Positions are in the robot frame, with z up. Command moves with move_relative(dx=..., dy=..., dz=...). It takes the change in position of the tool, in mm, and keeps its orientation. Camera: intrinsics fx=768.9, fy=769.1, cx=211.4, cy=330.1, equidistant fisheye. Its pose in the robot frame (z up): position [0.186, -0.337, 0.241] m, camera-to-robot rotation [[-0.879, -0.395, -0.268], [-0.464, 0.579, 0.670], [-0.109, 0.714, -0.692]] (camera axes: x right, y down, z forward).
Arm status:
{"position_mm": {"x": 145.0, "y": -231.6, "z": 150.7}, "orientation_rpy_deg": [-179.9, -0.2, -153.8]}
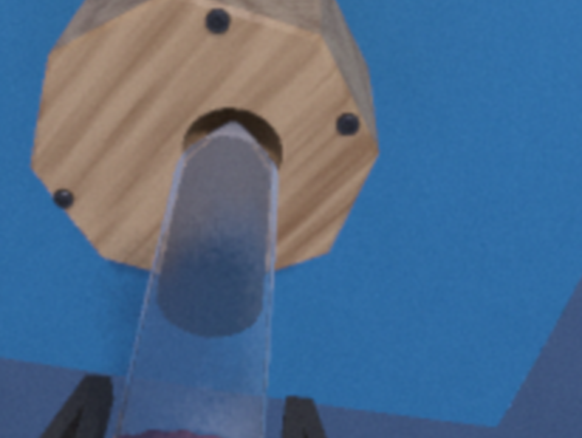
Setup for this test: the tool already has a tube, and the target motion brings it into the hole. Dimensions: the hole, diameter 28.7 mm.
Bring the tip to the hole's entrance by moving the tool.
move_relative(dx=-2.8, dy=5.6, dz=-0.2)
